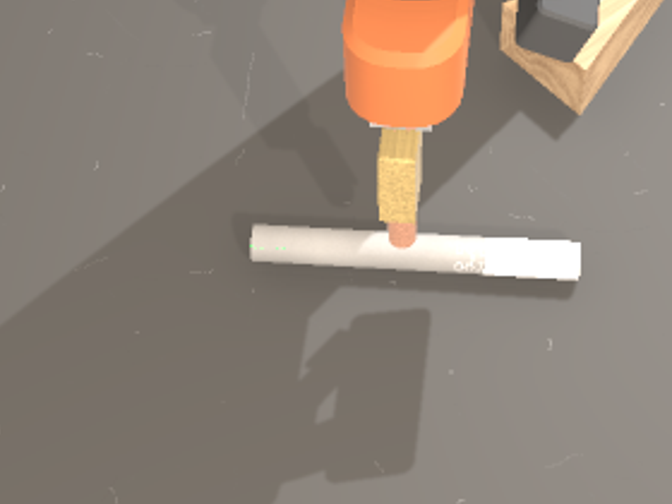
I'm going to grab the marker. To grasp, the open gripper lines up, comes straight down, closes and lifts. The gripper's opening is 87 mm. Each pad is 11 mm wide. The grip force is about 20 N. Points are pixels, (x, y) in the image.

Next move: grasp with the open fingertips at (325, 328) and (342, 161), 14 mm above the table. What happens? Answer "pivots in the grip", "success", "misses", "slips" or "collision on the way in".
slips
